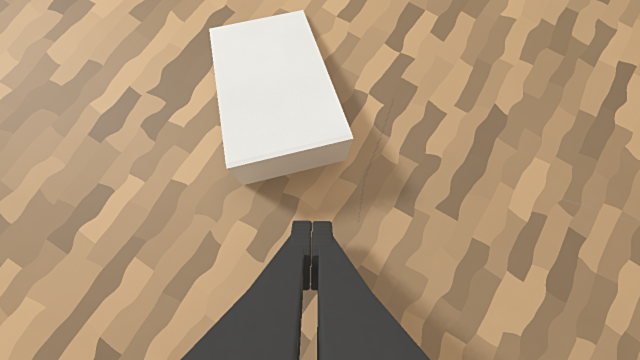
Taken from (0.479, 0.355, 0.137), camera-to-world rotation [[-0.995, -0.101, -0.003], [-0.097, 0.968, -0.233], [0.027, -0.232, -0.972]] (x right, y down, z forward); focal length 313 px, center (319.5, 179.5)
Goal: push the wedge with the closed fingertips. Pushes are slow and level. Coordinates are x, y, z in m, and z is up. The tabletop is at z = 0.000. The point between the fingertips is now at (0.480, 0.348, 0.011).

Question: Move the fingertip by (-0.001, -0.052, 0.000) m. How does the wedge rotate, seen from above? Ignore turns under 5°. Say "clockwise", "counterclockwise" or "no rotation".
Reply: counterclockwise
